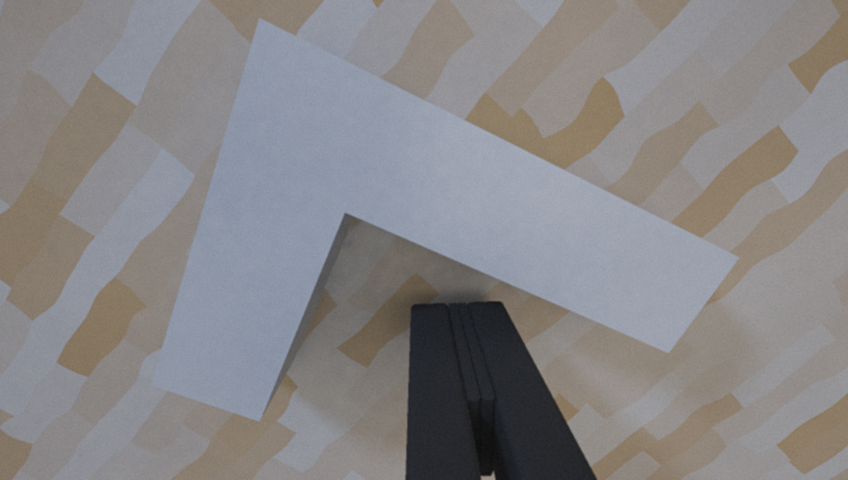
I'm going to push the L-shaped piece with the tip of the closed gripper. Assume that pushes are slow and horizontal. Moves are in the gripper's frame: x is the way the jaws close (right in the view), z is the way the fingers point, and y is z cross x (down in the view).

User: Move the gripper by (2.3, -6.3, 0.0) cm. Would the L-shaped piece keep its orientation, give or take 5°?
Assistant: No.

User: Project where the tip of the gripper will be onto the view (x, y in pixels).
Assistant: (554, 94)

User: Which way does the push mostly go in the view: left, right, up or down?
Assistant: up

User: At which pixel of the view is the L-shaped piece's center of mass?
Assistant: (404, 229)
